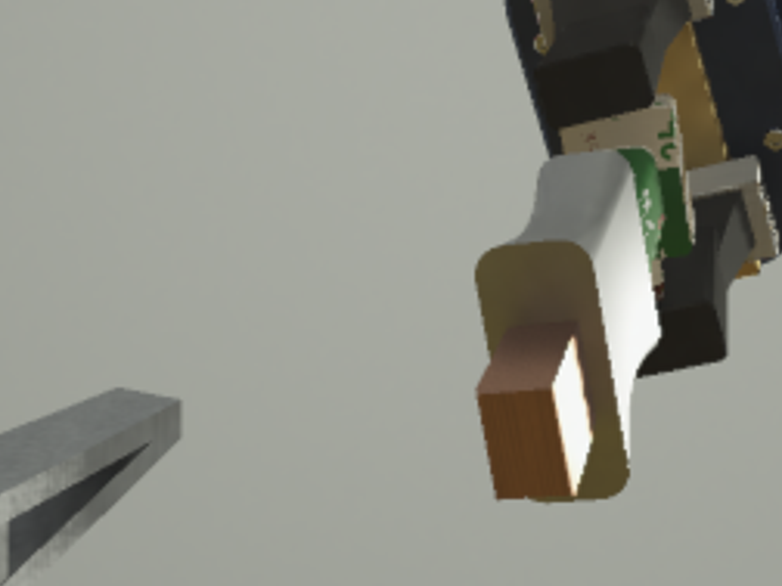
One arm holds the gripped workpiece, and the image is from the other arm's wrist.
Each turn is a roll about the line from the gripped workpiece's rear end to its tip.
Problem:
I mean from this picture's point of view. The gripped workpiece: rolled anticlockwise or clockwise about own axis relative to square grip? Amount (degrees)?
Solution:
6° clockwise

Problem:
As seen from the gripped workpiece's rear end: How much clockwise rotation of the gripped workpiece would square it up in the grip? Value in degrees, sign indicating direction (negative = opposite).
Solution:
6

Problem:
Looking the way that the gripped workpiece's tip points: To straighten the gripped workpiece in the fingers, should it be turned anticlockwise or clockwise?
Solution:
clockwise
